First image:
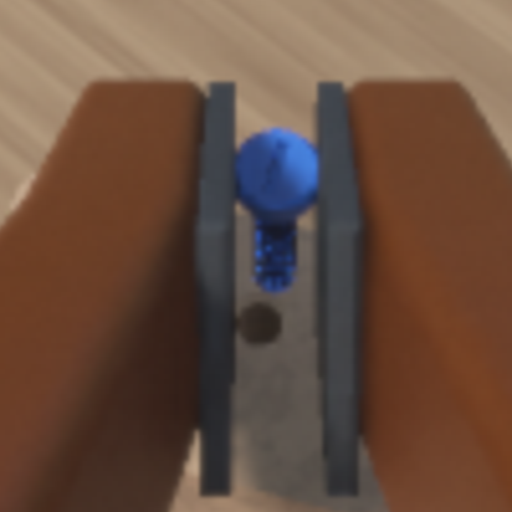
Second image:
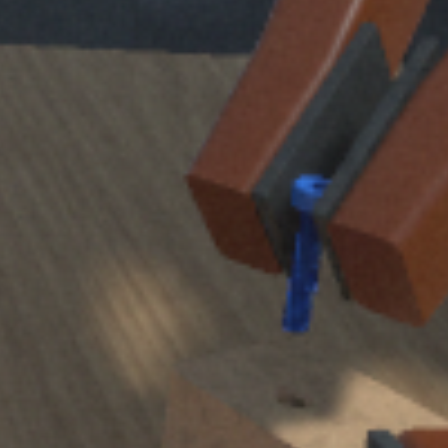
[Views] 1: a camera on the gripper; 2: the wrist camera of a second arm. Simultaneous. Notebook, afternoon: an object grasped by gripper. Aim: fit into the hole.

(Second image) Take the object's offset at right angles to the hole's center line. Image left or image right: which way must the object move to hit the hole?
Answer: Image right

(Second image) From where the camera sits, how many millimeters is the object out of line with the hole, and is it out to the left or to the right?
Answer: 1.0 mm, to the left

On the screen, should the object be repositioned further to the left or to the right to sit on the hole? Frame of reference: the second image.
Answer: It should be repositioned further to the right.
